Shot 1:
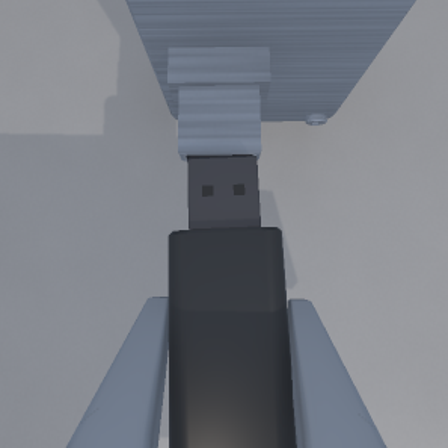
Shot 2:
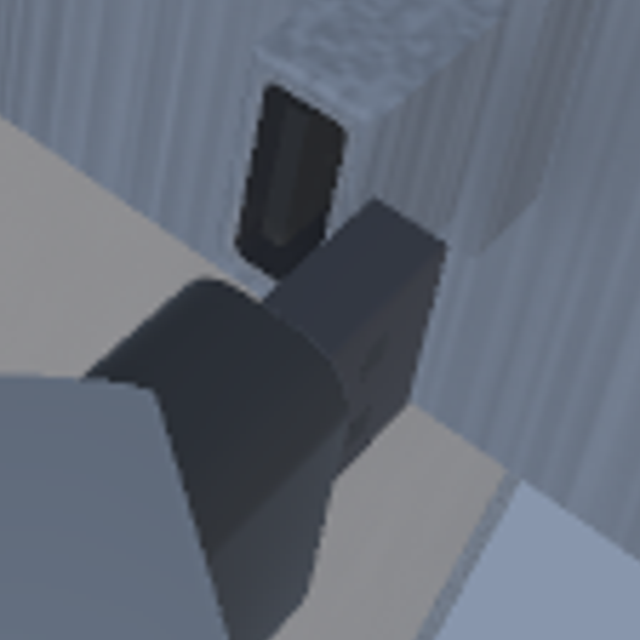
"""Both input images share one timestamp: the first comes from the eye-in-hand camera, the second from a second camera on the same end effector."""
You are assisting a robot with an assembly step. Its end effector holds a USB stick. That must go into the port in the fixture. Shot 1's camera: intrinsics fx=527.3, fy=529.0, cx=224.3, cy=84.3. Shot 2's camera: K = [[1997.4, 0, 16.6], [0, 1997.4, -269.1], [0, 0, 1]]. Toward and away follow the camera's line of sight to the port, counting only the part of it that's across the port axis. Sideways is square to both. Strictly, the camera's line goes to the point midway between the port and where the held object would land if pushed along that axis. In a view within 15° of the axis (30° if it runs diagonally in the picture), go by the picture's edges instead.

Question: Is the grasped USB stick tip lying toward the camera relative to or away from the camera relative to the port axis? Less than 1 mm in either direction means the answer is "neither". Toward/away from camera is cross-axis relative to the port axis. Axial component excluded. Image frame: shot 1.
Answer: Toward

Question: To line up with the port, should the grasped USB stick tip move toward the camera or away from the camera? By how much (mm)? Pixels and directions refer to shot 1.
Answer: 7.9 mm away
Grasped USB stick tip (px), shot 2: (392, 300)
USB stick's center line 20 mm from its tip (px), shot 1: (226, 280)

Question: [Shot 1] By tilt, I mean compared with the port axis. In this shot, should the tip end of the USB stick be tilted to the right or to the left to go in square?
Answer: It should be tilted to the right.

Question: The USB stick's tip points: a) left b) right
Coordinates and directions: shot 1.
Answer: a
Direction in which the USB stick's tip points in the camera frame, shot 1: [-0.04, -0.95, 0.32]
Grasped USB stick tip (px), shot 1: (222, 159)
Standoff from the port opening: 1.8 mm
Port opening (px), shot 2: (288, 192)

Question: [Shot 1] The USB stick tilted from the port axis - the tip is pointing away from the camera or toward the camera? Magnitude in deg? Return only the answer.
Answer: 0 deg
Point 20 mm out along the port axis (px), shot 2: (39, 401)
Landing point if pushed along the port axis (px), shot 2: (411, 282)
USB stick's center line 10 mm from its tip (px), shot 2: (276, 415)
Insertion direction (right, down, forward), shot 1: [-0.01, -0.95, 0.32]
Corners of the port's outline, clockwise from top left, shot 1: (185, 154), (254, 154), (252, 159), (187, 160)
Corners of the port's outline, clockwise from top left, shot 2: (266, 76), (350, 128), (310, 304), (232, 251)
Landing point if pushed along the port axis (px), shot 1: (222, 148)
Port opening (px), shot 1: (219, 157)
